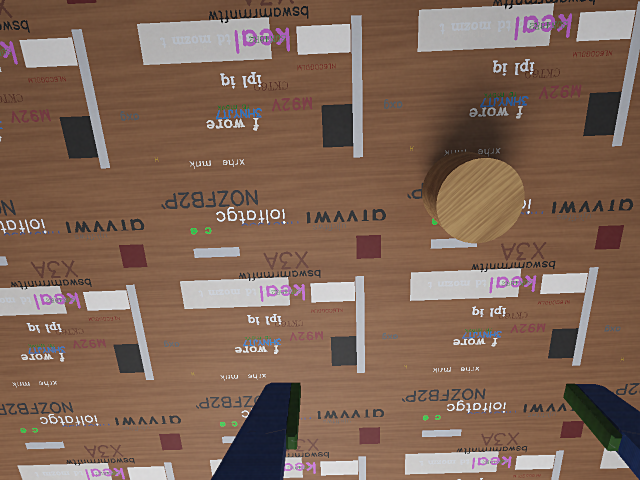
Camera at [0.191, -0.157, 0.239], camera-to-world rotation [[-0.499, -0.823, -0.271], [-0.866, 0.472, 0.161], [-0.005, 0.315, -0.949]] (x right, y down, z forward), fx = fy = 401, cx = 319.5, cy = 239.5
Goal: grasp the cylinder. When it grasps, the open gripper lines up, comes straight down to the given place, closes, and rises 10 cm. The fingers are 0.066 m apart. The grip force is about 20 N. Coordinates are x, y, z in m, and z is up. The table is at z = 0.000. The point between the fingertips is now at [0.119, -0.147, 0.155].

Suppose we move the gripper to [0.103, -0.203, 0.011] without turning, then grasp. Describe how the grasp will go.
It's held firmly, and lifts cleanly.

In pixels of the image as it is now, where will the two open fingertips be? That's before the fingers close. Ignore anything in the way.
[408, 202] and [522, 203]
